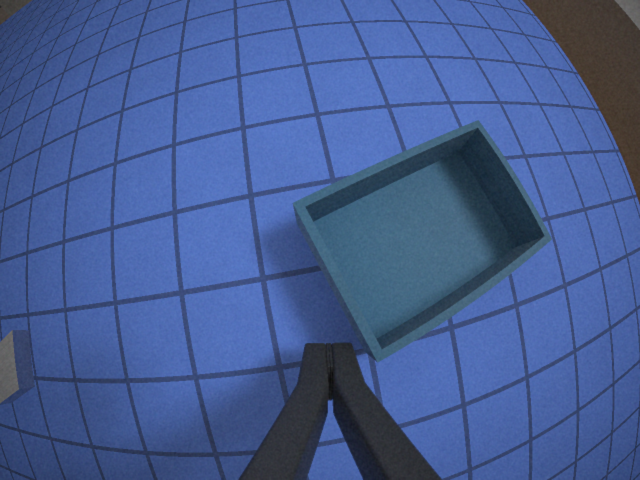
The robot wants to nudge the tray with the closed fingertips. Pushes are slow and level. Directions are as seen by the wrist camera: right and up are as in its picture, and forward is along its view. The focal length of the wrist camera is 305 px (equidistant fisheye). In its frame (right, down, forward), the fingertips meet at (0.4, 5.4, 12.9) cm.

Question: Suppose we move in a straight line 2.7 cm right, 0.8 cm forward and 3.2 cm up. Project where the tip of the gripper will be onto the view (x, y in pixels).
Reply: (387, 286)

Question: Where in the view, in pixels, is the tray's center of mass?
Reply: (427, 233)

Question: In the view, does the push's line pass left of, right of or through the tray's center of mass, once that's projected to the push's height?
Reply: Through it

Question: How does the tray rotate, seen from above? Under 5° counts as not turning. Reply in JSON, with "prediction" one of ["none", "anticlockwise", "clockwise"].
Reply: {"prediction": "none"}
